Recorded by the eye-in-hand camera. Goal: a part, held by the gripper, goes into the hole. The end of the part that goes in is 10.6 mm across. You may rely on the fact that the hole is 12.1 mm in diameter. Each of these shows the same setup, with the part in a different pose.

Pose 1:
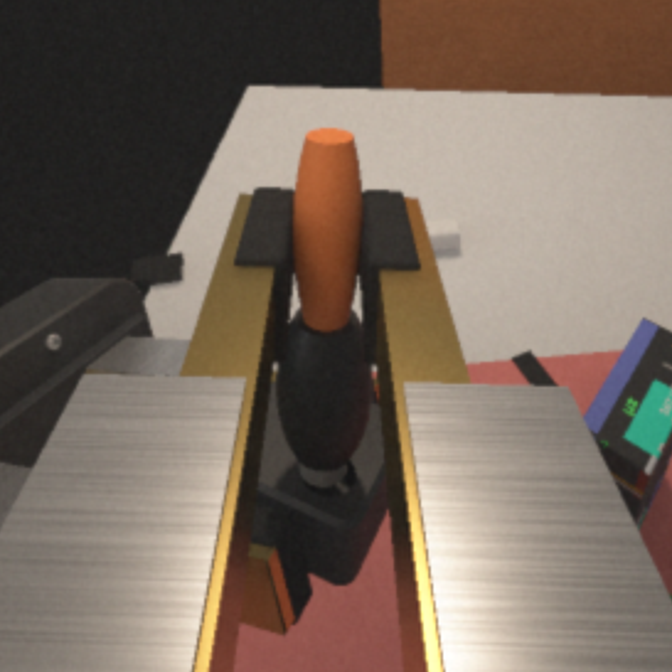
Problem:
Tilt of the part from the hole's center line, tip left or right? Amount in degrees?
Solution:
2 degrees right

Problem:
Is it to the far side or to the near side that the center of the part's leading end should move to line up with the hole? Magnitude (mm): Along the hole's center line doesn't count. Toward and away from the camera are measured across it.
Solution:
0.9 mm to the near side

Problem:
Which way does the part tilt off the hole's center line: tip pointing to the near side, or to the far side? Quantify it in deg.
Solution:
0 degrees
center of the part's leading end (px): (322, 467)
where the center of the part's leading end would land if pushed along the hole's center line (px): (322, 469)
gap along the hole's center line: 0.3 mm

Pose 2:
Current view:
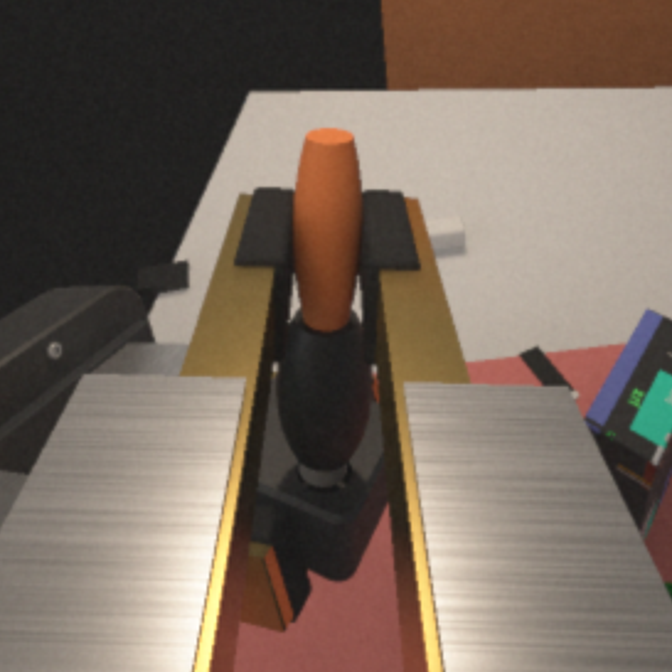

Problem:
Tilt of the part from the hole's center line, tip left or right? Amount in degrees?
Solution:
0 degrees

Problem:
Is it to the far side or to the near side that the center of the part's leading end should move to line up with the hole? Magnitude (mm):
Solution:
0.4 mm to the near side

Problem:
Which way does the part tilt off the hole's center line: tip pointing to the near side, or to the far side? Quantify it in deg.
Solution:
0 degrees
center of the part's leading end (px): (322, 467)
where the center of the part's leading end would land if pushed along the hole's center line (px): (322, 468)
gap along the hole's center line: 0.2 mm

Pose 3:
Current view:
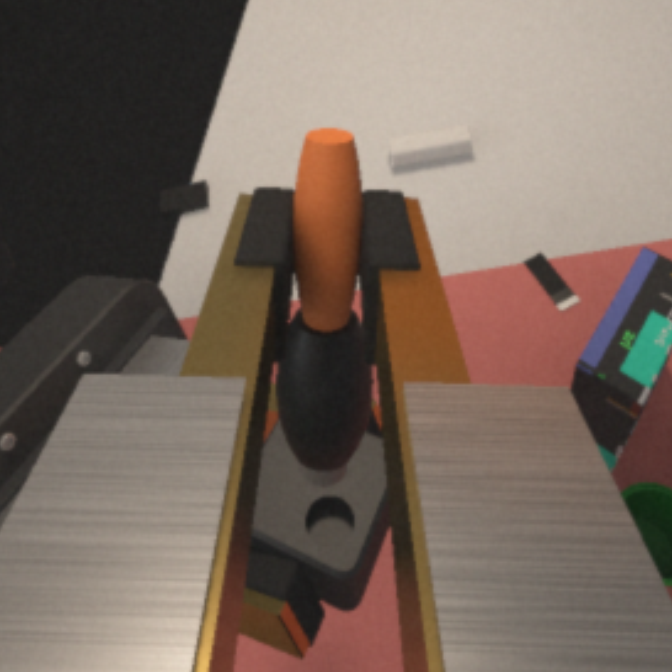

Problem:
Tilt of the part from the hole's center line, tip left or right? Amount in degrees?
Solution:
5 degrees left

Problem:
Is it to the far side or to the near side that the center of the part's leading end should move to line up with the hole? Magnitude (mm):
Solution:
4.1 mm to the far side

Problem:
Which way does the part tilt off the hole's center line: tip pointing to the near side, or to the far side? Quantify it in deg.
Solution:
14 degrees to the near side
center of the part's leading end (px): (322, 467)
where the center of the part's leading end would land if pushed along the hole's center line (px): (329, 538)
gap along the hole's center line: 28.3 mm

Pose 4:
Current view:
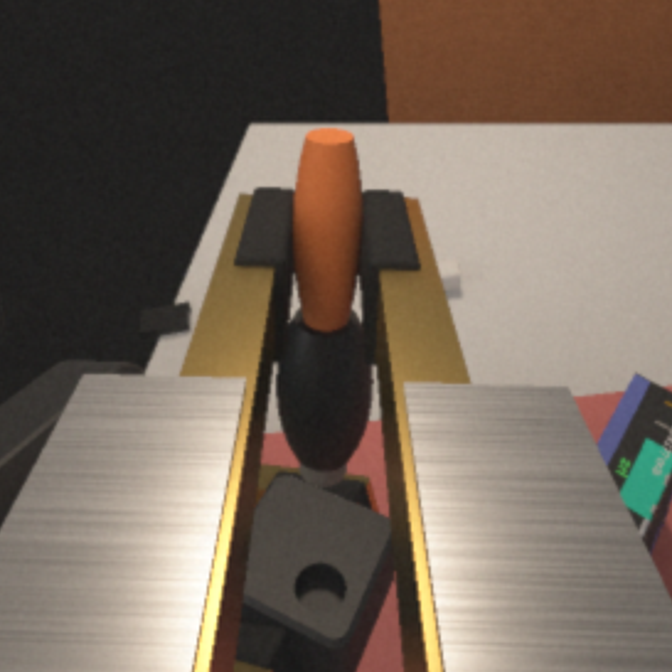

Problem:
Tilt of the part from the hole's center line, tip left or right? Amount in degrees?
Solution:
0 degrees

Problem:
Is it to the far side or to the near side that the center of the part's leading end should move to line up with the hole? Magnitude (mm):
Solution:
0.0 mm

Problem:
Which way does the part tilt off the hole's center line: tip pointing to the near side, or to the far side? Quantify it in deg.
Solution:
0 degrees
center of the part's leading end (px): (322, 467)
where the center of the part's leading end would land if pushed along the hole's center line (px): (320, 587)
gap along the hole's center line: 33.7 mm

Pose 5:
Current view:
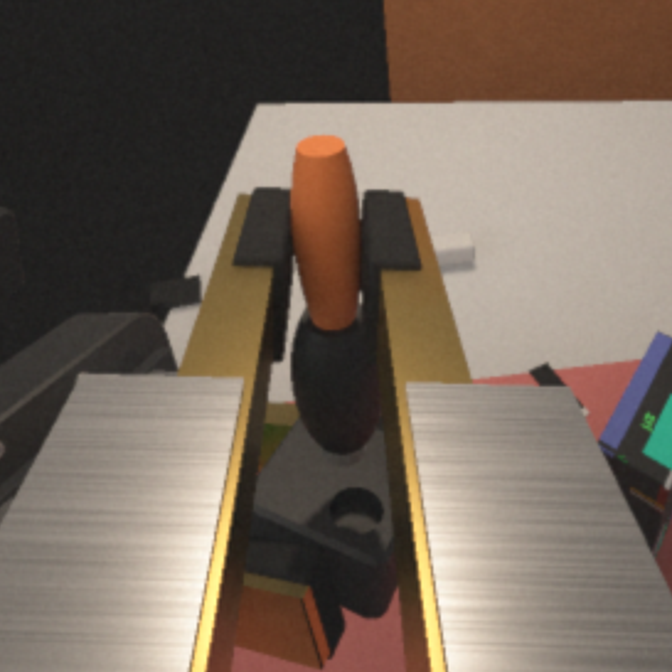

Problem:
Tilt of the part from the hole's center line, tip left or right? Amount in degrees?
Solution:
4 degrees right

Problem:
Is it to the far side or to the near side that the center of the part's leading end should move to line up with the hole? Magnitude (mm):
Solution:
4.3 mm to the near side

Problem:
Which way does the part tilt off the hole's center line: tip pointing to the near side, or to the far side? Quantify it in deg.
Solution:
7 degrees to the far side
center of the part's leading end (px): (343, 447)
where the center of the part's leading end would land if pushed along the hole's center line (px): (342, 491)
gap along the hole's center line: 12.6 mm

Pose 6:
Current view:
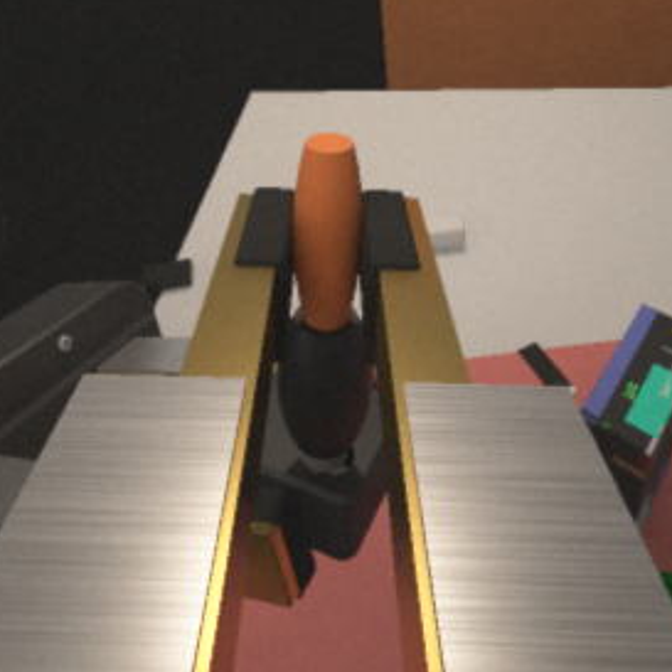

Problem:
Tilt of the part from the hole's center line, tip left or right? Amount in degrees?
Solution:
0 degrees

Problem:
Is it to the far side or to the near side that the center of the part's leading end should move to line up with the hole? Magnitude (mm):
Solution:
1.2 mm to the far side

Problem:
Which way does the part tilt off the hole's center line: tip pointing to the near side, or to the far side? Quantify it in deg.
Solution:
5 degrees to the far side
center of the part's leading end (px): (323, 453)
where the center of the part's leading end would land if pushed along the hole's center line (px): (323, 458)
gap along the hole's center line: 1.4 mm
